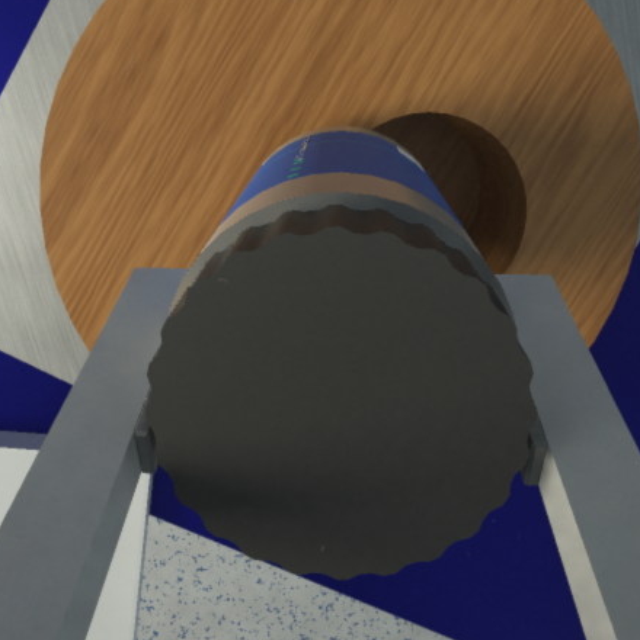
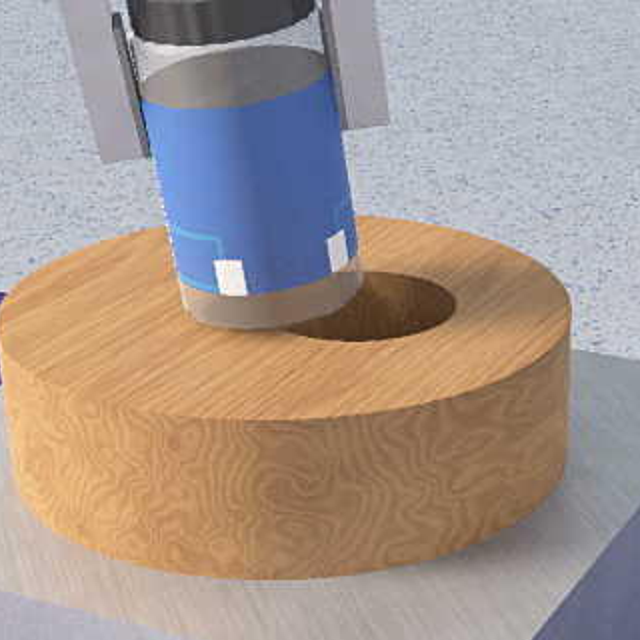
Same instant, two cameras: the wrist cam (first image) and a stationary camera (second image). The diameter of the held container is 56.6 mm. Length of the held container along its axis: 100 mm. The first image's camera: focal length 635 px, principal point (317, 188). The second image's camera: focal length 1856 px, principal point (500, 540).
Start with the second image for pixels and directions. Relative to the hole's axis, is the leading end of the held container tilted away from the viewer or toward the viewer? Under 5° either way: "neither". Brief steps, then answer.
Leading end at (274, 294)
50 mm back along its center line: (247, 141)
If it were straight, that would be at (266, 137)
The difference has a component of 2.7 px toward the viewer
At about 0.93 px/mm, that's 2.7 / 0.93 = 2.9 mm
Its tail end leans asin(2.9 / 50) = 3° that way, so its leading end points away from the viewer
=> neither
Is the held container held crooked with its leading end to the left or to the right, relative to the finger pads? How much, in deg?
0°
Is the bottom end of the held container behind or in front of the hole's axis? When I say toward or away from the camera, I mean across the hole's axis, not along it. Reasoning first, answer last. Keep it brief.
The second image: leading end at (274, 294), hole at (358, 304)
The first image: leading end at (341, 221), hole at (426, 216)
Let g be the gap along the axis, d the offset away from the second image's camera, and s the offset to the right in the second image
s ≈ -26.3 mm
In the second image it looks 3.6 mm out along the axis: 0.93 g + 0.36 d + 0.01 s = 3.6
In the first image it looks 16.9 mm across the axis (down is positive): -0.79 d - 0.62 s = 16.9
Solving: g = 4.4 mm, d = -0.8 mm
=> In front
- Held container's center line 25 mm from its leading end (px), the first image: (340, 248)
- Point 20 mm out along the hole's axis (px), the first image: (444, 231)
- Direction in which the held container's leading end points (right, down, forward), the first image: [0.04, -0.22, 0.98]
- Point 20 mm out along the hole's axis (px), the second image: (357, 244)
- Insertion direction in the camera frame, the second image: [-0.01, 0.88, 0.47]
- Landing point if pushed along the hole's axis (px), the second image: (275, 307)
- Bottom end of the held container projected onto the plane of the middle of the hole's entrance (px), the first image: (339, 218)
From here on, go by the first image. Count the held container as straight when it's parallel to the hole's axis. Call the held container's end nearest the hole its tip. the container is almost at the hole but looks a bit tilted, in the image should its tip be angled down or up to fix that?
its tip should be angled down.
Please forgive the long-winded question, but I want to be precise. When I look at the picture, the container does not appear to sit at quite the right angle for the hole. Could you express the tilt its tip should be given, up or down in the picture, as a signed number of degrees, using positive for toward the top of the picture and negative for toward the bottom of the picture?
-3°
